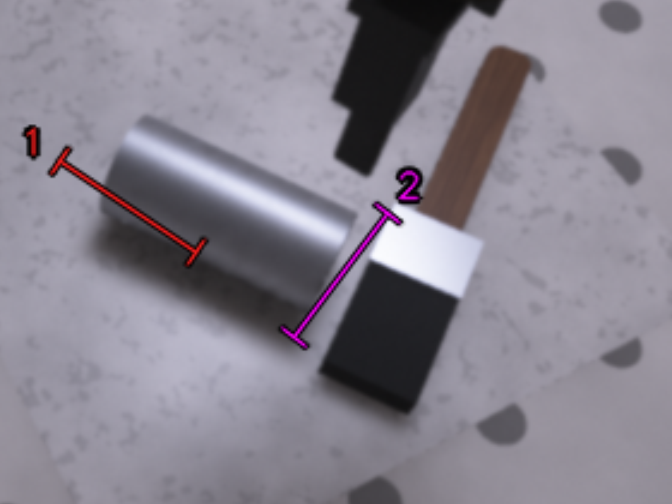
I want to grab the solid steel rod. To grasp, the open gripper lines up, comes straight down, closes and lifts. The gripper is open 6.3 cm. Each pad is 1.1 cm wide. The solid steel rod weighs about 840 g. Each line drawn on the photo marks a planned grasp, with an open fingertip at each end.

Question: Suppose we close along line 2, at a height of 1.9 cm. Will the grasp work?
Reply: No.
